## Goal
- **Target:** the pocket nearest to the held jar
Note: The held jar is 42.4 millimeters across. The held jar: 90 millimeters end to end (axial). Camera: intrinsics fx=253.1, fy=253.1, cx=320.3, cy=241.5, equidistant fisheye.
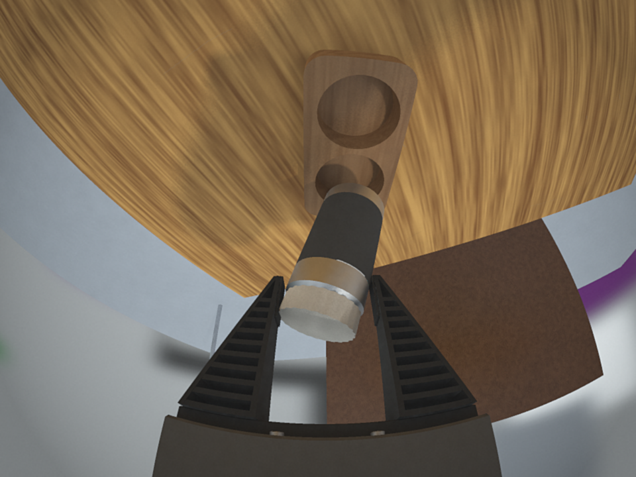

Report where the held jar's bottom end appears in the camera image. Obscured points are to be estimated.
[354, 205]

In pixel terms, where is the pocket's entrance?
[350, 183]

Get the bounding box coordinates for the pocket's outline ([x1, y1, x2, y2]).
[315, 154, 384, 207]

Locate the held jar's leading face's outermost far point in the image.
[356, 224]

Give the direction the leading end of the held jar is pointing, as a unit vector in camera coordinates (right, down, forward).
[0.29, -0.75, 0.60]

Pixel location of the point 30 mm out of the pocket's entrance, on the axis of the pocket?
[353, 211]

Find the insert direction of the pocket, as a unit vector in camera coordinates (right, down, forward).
[-0.01, -0.79, 0.61]

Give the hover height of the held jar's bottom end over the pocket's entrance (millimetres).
20

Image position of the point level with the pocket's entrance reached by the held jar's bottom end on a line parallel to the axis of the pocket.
[351, 187]

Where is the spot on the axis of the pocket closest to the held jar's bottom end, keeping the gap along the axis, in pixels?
[352, 201]

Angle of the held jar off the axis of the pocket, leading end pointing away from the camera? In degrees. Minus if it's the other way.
+4

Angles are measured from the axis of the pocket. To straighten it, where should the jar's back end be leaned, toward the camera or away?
It should be leaned away from the camera.

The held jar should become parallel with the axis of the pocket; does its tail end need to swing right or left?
Right

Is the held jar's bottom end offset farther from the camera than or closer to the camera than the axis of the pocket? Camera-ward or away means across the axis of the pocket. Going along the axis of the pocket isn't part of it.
Farther

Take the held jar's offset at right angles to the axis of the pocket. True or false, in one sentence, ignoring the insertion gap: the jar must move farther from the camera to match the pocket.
False, it must not move farther from the camera.
